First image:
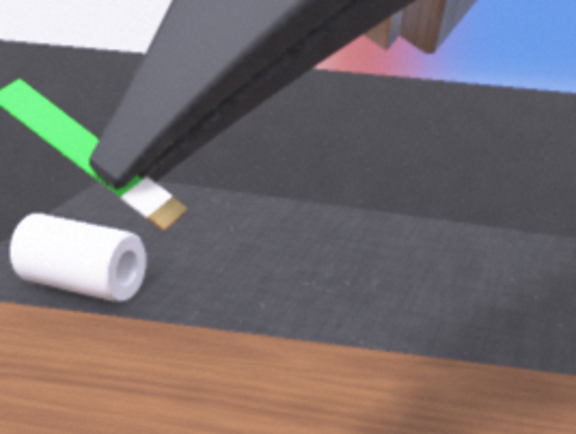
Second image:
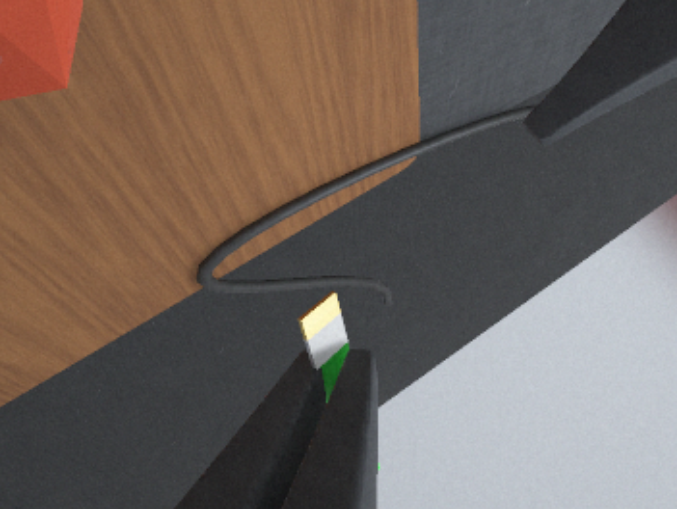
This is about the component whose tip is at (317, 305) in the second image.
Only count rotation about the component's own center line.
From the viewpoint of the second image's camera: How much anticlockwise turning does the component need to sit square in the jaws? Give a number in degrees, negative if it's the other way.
28
